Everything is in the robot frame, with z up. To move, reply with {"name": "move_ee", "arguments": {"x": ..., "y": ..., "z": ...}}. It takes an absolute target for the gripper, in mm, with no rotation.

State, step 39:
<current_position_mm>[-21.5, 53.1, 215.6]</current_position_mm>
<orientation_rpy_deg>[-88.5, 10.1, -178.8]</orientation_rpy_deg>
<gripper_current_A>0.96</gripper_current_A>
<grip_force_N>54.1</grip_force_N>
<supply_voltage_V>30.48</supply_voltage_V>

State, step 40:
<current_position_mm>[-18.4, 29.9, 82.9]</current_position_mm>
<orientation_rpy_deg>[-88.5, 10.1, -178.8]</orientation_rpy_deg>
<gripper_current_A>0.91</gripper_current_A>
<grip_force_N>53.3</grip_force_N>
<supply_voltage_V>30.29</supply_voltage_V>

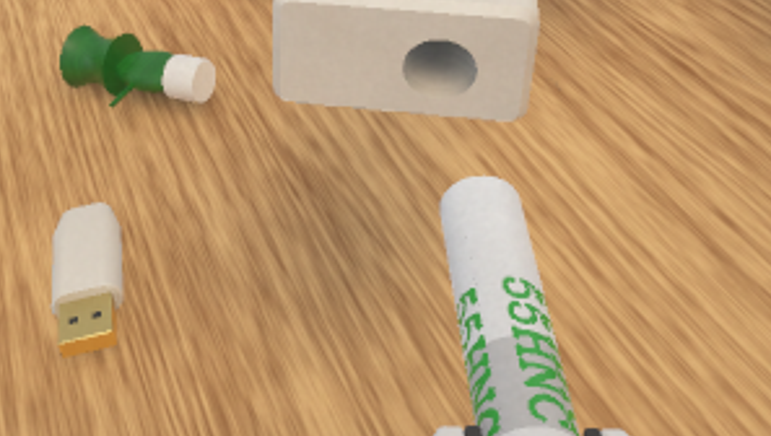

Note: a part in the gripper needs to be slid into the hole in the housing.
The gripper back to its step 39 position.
{"name": "move_ee", "arguments": {"x": -21.5, "y": 53.1, "z": 215.6}}
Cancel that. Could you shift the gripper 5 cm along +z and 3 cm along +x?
{"name": "move_ee", "arguments": {"x": 11.6, "y": 29.9, "z": 132.9}}
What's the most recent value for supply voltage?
30.29 V
